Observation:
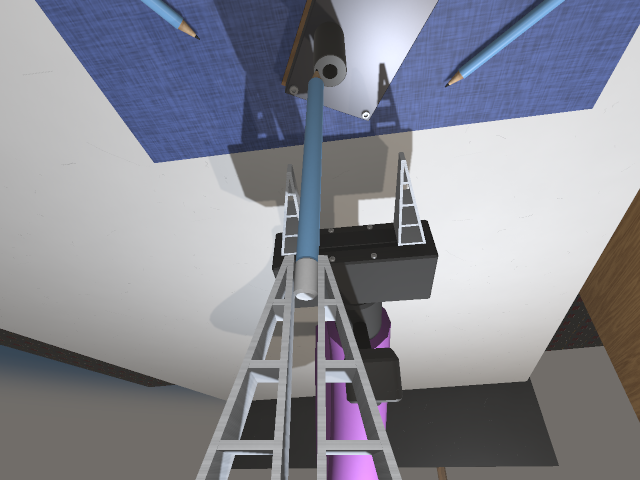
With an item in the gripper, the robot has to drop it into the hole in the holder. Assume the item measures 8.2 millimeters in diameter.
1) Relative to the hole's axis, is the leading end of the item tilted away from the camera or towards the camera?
Towards
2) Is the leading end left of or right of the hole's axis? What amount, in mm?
Left, 7.4 mm
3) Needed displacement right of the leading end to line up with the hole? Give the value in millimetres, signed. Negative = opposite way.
7.4
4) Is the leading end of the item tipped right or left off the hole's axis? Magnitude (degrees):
Right, 1 degree
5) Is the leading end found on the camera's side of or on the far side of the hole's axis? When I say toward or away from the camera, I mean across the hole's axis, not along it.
Camera's side
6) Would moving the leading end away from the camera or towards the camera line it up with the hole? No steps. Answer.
Away
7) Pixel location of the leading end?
(316, 69)
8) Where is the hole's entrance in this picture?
(330, 71)
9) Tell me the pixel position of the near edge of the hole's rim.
(330, 64)
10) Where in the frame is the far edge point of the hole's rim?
(329, 79)
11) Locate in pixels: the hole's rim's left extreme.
(322, 71)
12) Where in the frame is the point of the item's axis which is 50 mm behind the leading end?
(313, 130)
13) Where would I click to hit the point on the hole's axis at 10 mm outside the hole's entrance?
(330, 81)
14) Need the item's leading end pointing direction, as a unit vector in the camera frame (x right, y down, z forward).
[0.02, -0.84, 0.55]
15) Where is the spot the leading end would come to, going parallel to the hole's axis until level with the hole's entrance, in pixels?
(316, 58)
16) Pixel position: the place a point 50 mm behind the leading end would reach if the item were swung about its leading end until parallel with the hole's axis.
(316, 127)
